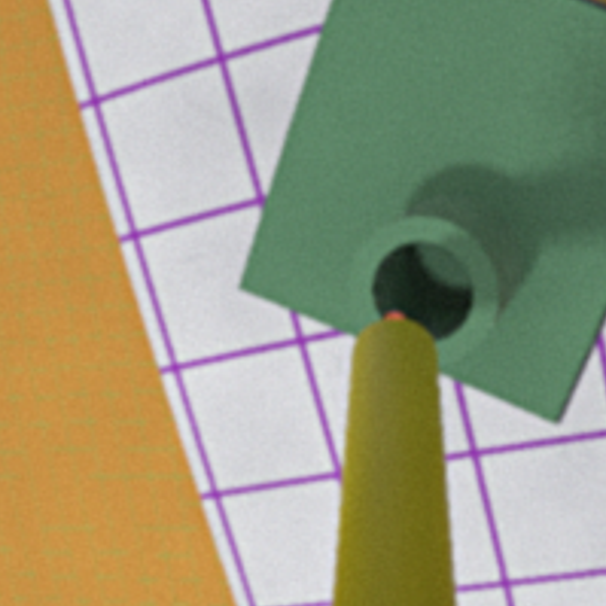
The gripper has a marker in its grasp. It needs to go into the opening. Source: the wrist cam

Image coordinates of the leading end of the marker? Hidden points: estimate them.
[394, 314]
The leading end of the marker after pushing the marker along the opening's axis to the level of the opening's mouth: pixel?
[416, 294]
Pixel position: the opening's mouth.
[422, 292]
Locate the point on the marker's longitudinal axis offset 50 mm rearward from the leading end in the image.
[394, 419]
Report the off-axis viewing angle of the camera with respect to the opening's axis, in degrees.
19°
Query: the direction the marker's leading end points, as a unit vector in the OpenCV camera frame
[0.00, -0.55, 0.83]
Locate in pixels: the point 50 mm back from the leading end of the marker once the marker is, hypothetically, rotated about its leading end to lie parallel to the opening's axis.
[324, 381]
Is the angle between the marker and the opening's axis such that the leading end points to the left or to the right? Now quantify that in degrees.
left, 15°
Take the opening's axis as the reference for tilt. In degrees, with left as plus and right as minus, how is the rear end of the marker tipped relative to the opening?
-15°
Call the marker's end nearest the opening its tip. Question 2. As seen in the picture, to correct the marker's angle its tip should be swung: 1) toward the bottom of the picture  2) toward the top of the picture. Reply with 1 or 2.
1
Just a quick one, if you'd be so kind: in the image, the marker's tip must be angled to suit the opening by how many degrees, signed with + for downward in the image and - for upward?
+8°
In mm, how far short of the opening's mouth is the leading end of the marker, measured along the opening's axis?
20.5 mm
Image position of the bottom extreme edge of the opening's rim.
[422, 342]
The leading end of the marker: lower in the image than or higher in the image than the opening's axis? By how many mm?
lower, 0.6 mm
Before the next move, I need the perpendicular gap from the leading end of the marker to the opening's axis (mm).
1.6 mm
